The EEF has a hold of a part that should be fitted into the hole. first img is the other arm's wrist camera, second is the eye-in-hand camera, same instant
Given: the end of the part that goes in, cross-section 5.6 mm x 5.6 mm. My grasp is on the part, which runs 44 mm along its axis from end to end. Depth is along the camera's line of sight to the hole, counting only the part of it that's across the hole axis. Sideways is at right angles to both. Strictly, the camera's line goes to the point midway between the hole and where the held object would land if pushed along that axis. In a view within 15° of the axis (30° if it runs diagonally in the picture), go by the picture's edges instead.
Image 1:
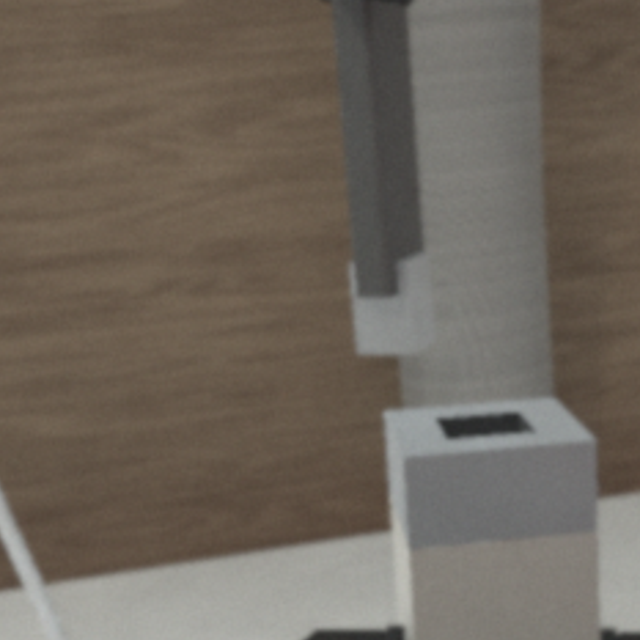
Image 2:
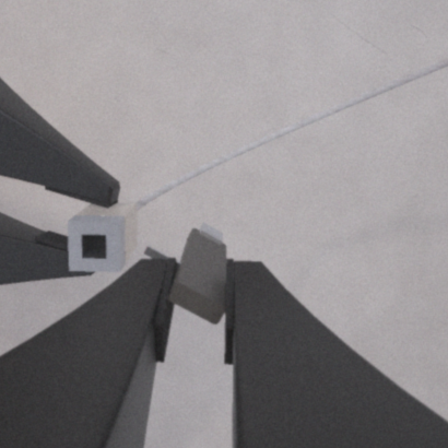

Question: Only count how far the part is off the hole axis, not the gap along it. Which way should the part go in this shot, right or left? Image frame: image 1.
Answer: It should go right.

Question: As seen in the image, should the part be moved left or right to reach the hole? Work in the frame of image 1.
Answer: Right

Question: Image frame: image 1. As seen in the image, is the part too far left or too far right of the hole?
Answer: Too far left

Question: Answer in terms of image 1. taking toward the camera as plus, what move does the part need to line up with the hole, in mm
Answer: +28.2 mm
